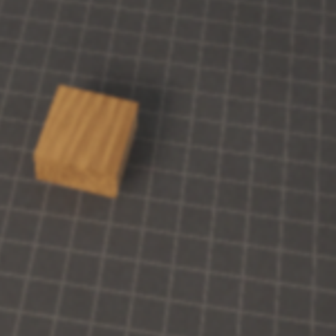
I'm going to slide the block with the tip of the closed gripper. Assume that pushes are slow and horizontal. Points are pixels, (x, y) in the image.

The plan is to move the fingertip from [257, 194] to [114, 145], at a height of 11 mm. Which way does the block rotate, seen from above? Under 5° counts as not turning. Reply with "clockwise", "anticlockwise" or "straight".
straight
